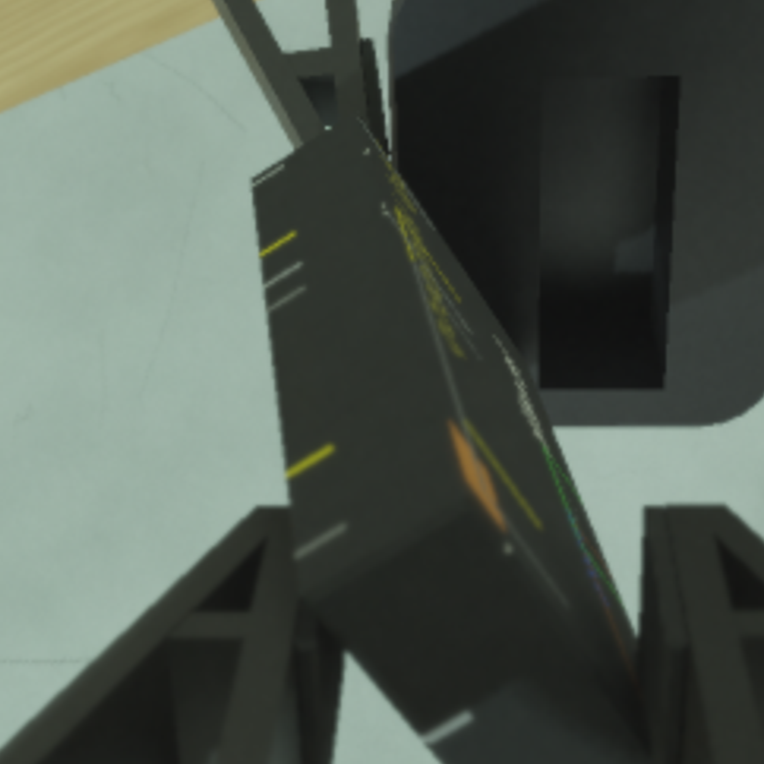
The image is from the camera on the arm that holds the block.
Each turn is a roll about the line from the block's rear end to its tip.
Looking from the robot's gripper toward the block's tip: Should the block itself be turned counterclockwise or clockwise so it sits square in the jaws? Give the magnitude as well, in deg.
Clockwise, 30 degrees

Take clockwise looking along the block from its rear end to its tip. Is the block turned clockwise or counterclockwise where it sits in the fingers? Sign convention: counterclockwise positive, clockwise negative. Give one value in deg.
30
